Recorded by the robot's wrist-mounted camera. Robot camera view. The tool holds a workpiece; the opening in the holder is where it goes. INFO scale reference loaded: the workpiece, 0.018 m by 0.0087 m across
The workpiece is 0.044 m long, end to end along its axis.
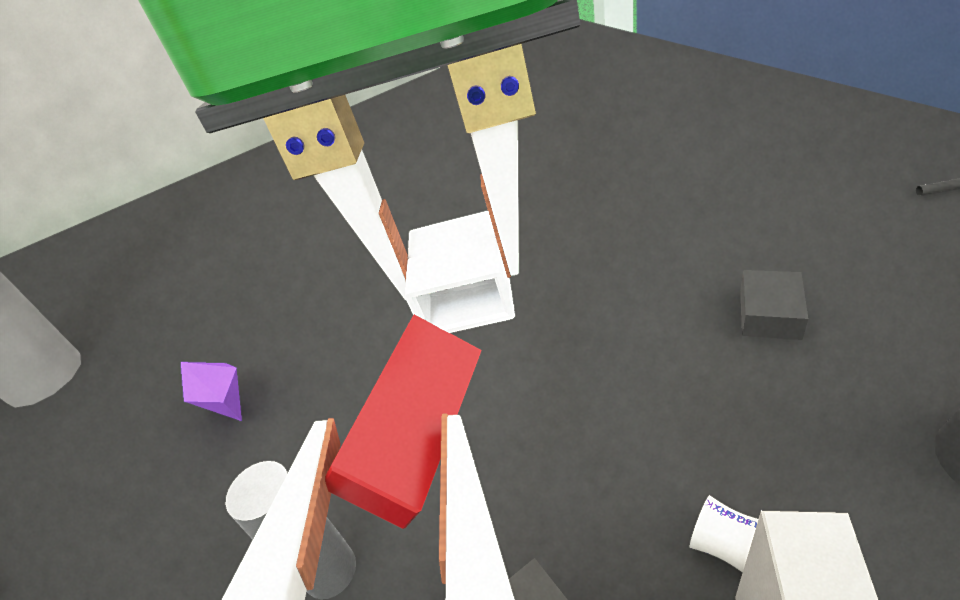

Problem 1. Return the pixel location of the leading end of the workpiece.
(441, 341)
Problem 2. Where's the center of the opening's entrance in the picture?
(461, 306)
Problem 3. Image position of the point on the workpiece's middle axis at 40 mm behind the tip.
(376, 482)
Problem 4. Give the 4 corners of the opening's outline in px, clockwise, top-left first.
(415, 298), (494, 280), (505, 313), (430, 331)
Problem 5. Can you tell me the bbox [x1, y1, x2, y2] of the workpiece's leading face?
[405, 315, 478, 366]
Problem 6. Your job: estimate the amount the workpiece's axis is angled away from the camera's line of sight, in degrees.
46.4°
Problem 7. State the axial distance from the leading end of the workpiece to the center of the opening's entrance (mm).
21 mm
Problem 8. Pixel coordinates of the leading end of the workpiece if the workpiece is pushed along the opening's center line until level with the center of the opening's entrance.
(441, 284)
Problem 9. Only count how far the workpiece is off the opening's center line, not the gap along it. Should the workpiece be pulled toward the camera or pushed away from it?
pushed
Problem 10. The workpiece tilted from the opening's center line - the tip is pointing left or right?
Right
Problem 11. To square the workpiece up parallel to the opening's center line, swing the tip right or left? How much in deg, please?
Left, 17.9°
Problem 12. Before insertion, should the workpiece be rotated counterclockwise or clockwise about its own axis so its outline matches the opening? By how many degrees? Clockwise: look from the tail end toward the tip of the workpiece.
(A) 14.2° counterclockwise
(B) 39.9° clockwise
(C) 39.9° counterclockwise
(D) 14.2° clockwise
C
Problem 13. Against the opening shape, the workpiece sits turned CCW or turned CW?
CW
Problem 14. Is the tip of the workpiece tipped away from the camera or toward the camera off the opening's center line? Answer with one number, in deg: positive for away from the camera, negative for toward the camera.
2.9
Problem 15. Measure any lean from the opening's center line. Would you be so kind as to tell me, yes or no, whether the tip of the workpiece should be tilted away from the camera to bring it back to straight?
No
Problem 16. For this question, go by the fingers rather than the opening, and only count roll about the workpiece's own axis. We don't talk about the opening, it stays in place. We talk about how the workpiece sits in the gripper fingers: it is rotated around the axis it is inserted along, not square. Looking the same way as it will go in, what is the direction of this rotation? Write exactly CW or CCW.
CW
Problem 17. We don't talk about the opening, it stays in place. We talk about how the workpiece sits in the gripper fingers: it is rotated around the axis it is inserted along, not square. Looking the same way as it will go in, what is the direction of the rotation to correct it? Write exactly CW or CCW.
CCW
